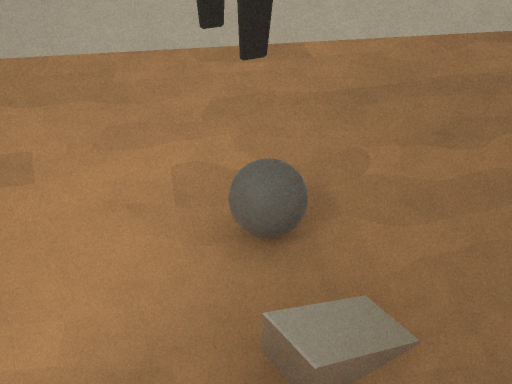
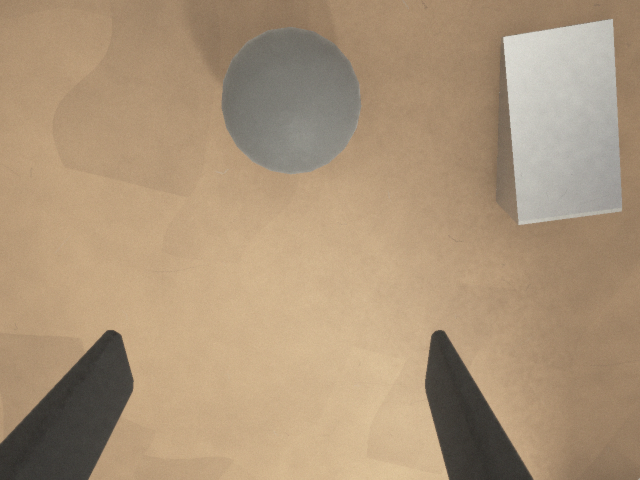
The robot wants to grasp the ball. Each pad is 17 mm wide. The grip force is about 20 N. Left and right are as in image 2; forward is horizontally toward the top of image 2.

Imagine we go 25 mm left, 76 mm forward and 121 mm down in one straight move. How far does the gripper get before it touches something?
All the way
